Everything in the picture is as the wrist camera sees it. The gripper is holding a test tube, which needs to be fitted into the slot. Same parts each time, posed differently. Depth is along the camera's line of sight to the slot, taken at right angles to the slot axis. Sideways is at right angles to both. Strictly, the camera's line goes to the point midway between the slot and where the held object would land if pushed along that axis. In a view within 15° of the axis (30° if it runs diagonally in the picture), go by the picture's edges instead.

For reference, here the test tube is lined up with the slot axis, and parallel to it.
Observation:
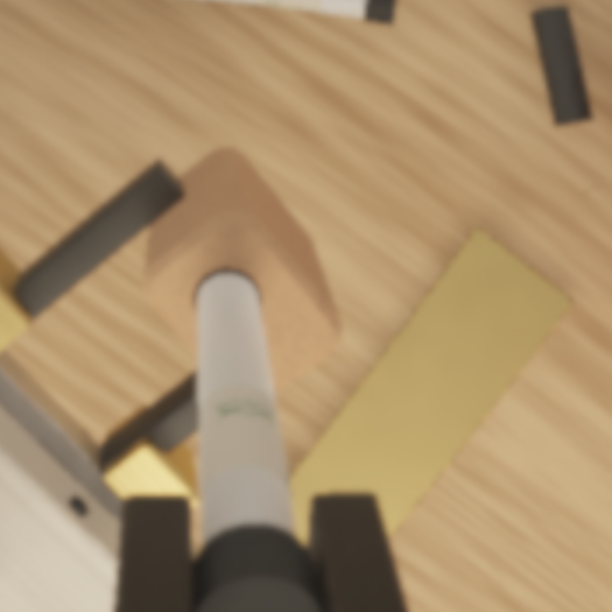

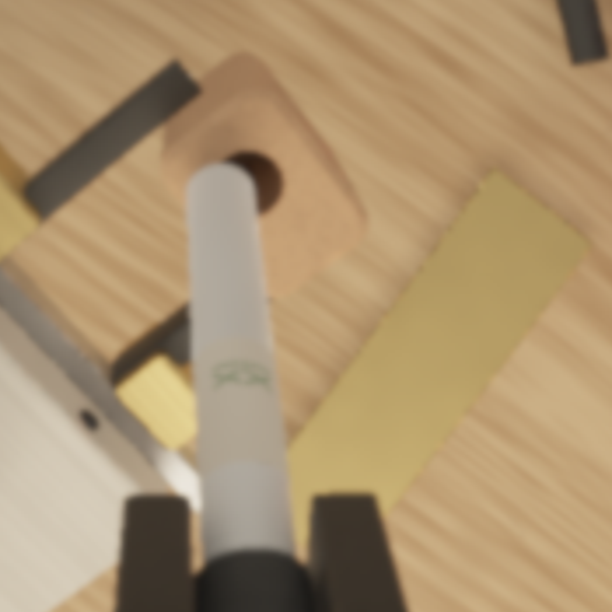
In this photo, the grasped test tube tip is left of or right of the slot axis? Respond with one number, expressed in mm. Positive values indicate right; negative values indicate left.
-4.8
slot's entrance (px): (248, 184)

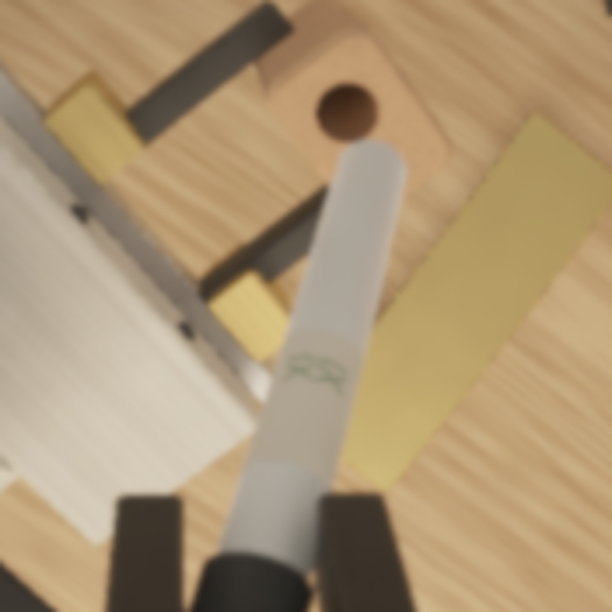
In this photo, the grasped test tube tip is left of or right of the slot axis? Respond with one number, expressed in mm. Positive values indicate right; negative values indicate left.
-0.8
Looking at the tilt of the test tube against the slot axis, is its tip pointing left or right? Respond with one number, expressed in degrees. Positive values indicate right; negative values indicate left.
25
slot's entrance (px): (347, 113)

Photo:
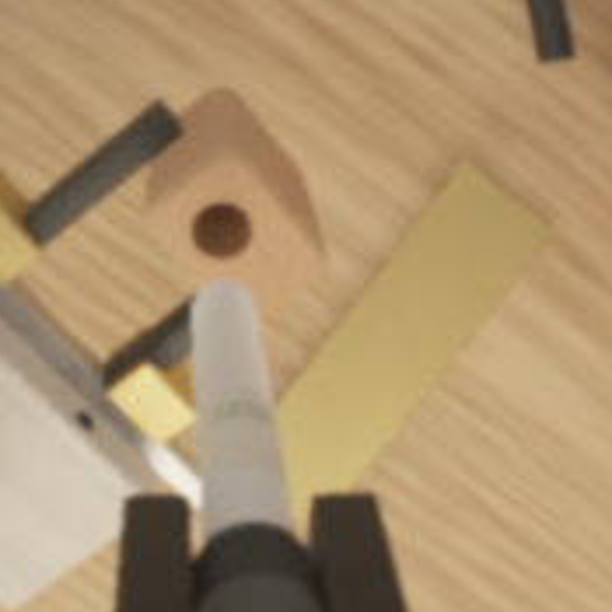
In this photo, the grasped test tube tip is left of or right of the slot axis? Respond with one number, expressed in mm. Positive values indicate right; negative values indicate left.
-0.7
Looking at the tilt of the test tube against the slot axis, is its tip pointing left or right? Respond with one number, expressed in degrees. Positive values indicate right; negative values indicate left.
-1
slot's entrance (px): (221, 231)

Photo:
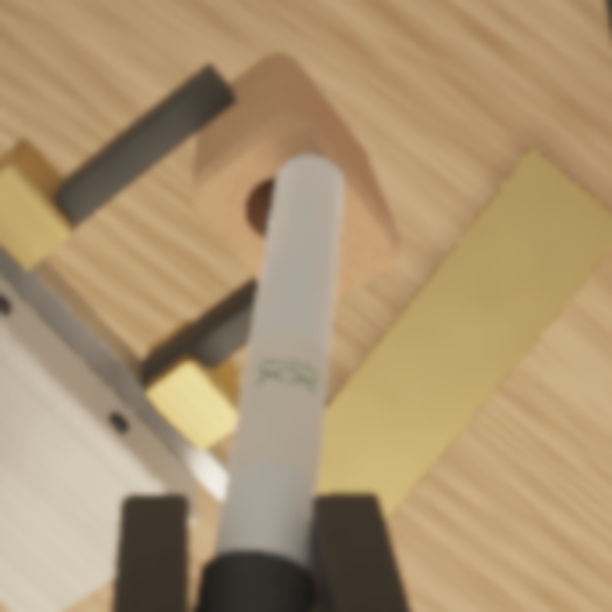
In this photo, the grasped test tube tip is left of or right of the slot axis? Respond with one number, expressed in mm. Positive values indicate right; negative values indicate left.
5.7
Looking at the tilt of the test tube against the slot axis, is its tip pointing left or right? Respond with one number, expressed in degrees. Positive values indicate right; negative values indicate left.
10
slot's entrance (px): (280, 209)
